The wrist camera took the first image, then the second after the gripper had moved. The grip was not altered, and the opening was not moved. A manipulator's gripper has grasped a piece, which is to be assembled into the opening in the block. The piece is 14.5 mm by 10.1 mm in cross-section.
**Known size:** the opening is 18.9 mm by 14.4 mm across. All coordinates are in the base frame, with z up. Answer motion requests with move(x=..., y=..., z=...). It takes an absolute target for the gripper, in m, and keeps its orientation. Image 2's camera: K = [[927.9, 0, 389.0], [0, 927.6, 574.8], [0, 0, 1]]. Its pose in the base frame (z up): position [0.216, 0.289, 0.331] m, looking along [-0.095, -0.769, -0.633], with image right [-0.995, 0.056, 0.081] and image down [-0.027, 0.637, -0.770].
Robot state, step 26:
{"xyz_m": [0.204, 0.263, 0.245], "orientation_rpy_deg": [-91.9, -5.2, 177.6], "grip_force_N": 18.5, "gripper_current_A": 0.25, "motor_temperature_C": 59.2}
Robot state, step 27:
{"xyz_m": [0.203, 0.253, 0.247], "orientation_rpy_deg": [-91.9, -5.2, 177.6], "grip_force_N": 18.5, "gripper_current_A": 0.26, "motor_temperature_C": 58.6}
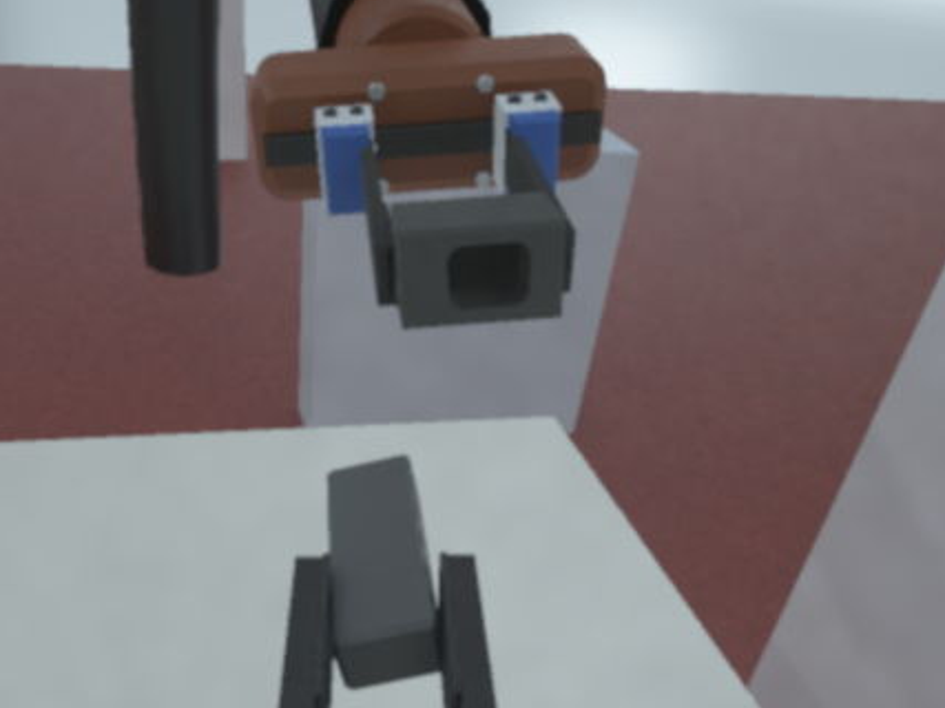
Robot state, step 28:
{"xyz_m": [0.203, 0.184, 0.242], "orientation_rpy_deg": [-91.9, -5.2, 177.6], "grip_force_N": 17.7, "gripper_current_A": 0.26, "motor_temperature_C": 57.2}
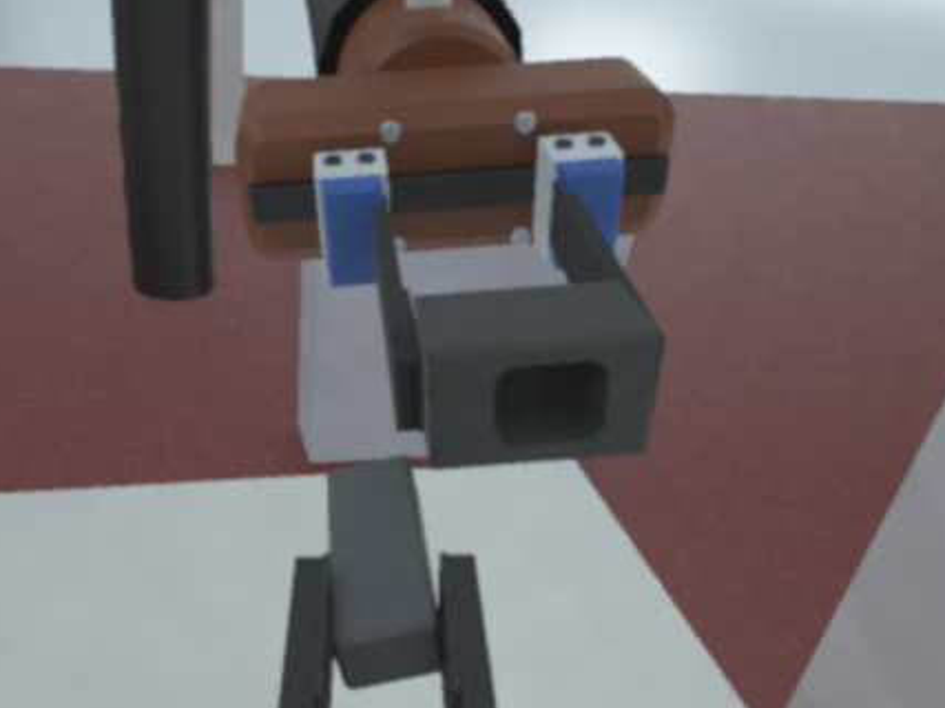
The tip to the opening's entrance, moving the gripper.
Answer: move(x=0.174, y=0.182, z=0.258)
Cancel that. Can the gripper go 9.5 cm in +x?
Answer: move(x=0.298, y=0.184, z=0.242)
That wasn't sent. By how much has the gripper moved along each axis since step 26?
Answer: [-0.001, -0.079, -0.003]
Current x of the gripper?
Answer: 0.203 m
